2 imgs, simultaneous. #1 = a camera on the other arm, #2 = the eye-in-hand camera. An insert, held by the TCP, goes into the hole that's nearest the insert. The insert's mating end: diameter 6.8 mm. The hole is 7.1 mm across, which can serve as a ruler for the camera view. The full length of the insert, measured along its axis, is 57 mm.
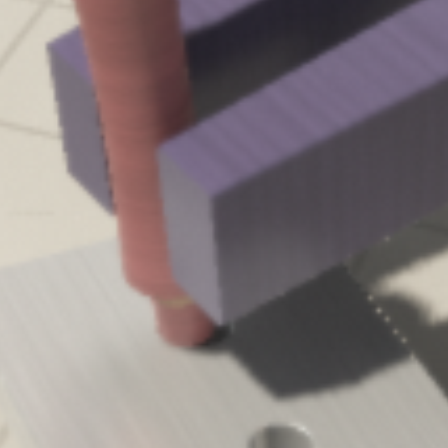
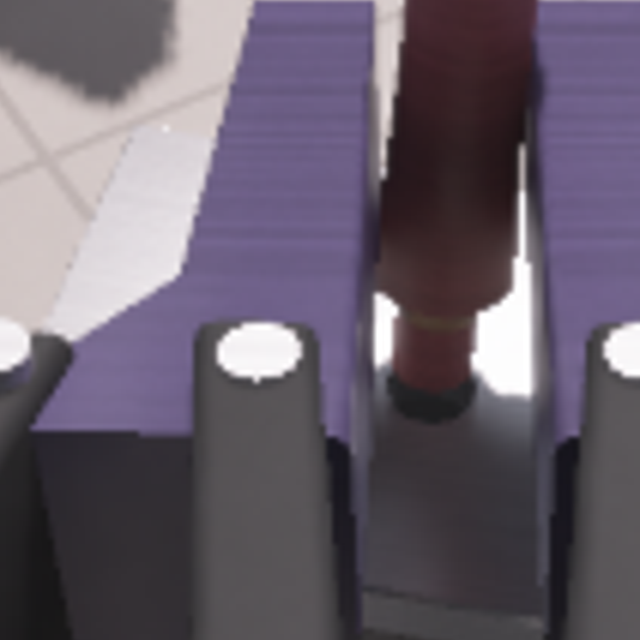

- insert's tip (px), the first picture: (186, 326)
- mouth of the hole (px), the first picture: (200, 323)
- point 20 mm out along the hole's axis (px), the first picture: (205, 183)
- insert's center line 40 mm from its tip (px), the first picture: (133, 39)
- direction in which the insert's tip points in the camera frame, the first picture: [0.13, 0.69, 0.71]
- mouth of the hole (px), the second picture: (431, 387)
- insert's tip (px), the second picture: (431, 364)
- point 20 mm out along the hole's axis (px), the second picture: (439, 220)
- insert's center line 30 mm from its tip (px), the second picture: (465, 58)
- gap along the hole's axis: 0.7 mm
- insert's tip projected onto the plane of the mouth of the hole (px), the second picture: (431, 369)
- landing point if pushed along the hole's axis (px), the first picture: (186, 330)
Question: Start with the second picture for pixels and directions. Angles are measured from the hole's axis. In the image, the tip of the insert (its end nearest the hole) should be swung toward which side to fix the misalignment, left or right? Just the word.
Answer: right
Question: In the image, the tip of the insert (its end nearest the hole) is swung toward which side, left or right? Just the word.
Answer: left
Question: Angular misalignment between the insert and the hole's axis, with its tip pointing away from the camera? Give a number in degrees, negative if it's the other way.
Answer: -9
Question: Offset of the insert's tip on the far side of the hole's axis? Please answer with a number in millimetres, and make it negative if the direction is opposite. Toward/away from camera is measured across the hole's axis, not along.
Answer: +1.9
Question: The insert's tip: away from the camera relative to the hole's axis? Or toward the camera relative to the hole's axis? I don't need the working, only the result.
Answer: away
